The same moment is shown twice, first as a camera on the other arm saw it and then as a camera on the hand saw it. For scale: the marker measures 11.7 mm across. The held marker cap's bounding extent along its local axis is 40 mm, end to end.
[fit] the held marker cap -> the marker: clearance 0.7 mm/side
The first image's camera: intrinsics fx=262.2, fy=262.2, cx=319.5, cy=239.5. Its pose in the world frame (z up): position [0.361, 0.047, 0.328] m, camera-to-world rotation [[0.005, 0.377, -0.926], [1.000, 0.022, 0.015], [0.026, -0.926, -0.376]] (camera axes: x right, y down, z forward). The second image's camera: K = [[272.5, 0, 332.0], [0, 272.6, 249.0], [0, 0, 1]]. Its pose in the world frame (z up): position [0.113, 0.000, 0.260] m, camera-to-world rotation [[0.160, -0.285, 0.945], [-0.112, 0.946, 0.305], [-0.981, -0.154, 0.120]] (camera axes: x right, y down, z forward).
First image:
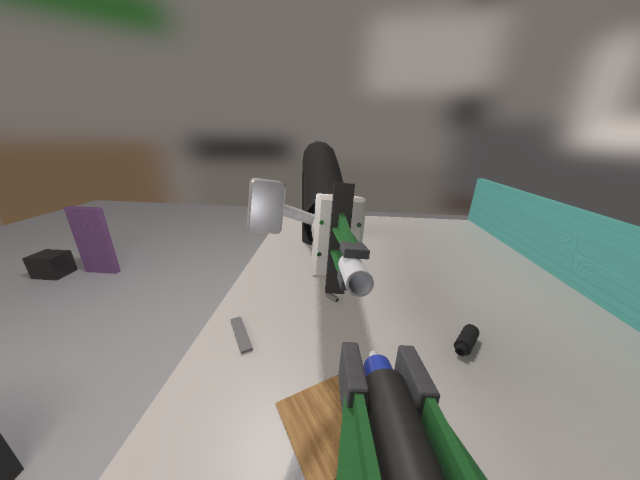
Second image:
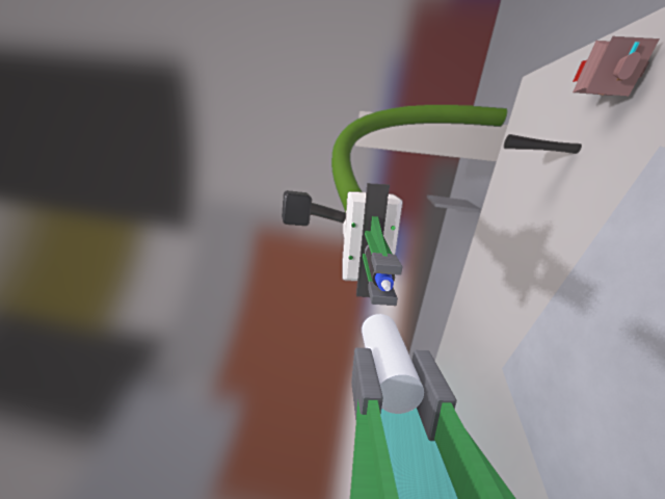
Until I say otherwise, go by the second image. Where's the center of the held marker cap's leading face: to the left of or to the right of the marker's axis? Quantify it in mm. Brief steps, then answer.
Leading end at (378, 329), marker at (387, 288)
Gap along the axis ≈ 45.9 mm
Pushed straight on, it lands at (369, 287)
Its miss has a component of 16.5 px to the left
Scale that way ≈ 1.57 px/mm
Offset = 16.5 / 1.57 = 10.5 mm
So: Left, 10.5 mm

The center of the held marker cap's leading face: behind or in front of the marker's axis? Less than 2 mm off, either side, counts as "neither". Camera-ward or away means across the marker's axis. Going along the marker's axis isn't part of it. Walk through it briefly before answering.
The second image: leading end at (378, 329), marker at (387, 288)
The first image: leading end at (359, 284), marker at (373, 354)
Let g be the gap along the axis, d the offset away from the second image's camera, and s the offset to the right in the second image
s ≈ -10.5 mm
In the second image it looks 17.0 mm out along the axis: 0.46 g + 0.89 d + 0.06 s = 17.0
In the first image it looks 37.3 mm out along the axis: 0.64 g - 0.52 d - 0.57 s = 37.3
Solving: g = 45.8 mm, d = -3.9 mm
So: In front

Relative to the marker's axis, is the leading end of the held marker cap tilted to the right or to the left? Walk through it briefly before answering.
Leading end at (378, 329)
30 mm back along its center line: (393, 373)
If it were straight, that would be at (388, 375)
The difference has a component of 4.7 px to the right
At about 2.67 px/mm, that's 4.7 / 2.67 = 1.8 mm
Its tail end leans asin(1.8 / 30) = 3° that way, so its leading end points to the left
So: Left

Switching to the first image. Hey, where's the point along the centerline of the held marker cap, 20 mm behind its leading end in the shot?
(354, 272)

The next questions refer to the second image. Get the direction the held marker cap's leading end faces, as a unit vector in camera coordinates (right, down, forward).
[-0.02, -0.28, 0.96]

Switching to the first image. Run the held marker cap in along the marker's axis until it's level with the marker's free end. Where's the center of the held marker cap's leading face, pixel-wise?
(377, 331)

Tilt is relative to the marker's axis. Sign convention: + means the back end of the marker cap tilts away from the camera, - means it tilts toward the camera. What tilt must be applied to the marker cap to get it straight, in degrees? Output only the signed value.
-2

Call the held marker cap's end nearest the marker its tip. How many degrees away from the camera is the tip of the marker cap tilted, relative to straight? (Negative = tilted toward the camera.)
-2°
